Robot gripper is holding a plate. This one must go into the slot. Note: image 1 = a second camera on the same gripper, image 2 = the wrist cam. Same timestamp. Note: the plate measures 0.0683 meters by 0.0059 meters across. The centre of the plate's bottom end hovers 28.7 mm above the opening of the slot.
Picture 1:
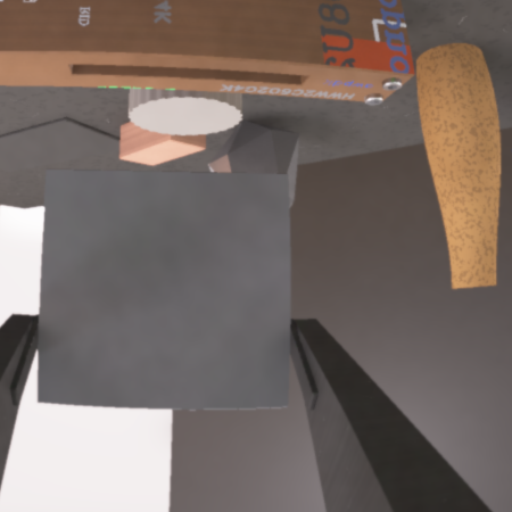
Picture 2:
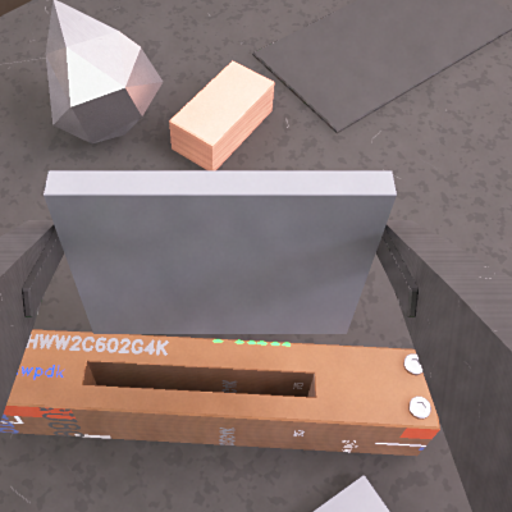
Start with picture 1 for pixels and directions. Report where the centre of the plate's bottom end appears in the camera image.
(167, 173)

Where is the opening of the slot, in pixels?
(191, 73)

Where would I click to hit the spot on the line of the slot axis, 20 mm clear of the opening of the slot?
(191, 139)

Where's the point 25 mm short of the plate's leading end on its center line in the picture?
(166, 262)

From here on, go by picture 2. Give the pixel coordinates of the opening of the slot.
(199, 378)

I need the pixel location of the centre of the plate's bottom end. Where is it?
(220, 324)

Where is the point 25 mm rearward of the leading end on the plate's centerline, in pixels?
(220, 280)

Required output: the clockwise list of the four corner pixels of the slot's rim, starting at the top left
(86, 360), (314, 372), (315, 397), (82, 384)

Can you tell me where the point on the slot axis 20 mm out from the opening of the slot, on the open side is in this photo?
(197, 352)

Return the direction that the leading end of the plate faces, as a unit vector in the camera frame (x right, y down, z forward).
[0.00, 0.61, 0.79]

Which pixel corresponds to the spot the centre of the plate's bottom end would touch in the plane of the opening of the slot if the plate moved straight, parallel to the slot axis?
(220, 363)

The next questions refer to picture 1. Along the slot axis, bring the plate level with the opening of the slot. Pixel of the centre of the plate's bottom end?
(168, 79)

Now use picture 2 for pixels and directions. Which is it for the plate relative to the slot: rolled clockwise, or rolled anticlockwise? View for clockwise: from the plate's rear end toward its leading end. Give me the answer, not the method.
anticlockwise

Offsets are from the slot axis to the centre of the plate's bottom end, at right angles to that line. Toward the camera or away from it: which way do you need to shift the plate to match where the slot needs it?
Toward

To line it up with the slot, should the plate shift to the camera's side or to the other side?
the camera's side

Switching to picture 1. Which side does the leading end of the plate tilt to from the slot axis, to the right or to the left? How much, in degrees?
0.0°
